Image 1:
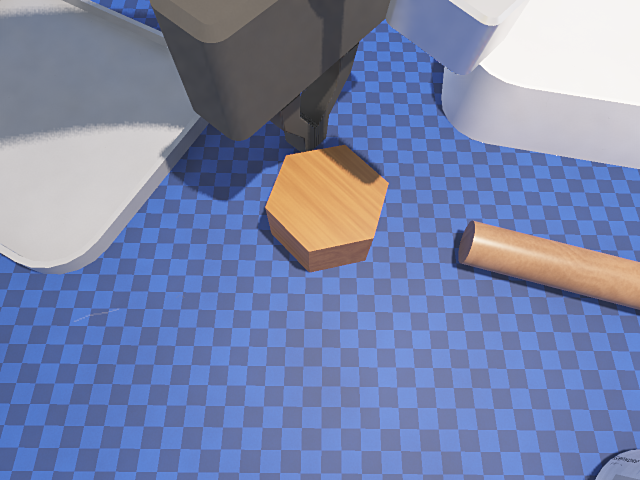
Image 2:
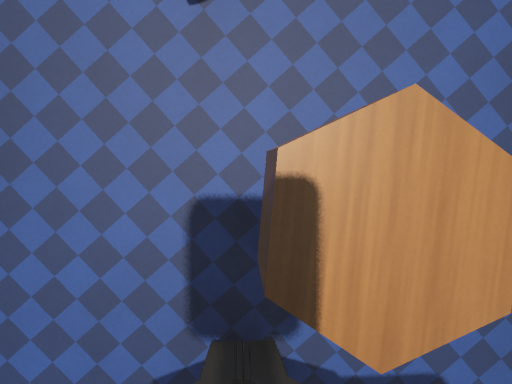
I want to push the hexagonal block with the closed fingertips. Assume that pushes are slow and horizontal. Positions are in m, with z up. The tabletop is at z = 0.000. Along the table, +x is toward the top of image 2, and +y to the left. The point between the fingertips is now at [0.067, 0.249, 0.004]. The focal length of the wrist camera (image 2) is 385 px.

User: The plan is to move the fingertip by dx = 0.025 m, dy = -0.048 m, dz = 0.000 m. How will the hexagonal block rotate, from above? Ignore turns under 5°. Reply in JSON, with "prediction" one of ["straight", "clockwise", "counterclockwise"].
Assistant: {"prediction": "counterclockwise"}
